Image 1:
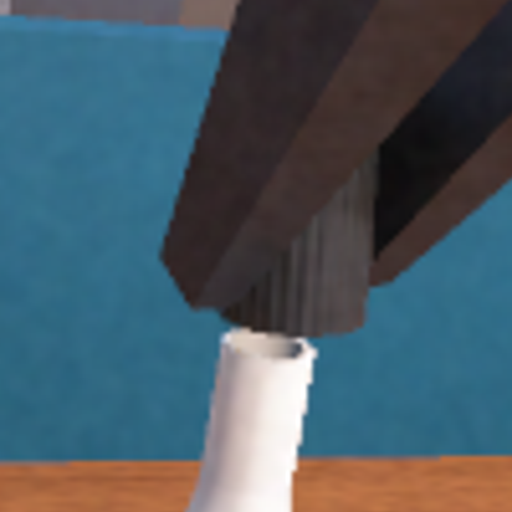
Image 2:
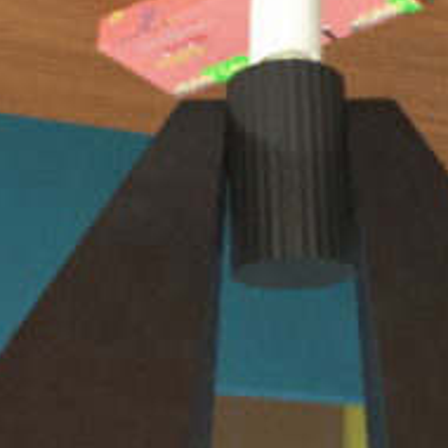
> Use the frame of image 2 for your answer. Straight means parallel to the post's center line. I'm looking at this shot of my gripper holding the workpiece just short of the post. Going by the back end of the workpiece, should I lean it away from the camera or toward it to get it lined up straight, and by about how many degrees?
Toward the camera, 5°

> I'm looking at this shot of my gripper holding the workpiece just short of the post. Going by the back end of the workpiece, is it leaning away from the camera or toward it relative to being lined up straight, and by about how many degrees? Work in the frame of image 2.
Away from the camera, 5°

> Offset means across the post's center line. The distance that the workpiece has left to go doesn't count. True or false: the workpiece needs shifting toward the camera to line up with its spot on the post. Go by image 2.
False

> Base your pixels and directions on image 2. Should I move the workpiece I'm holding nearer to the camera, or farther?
I should move it farther.

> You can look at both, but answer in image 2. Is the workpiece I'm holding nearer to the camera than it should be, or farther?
It's nearer than it should be.

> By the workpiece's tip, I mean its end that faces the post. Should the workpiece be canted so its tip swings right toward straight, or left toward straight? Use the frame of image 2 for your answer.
Right
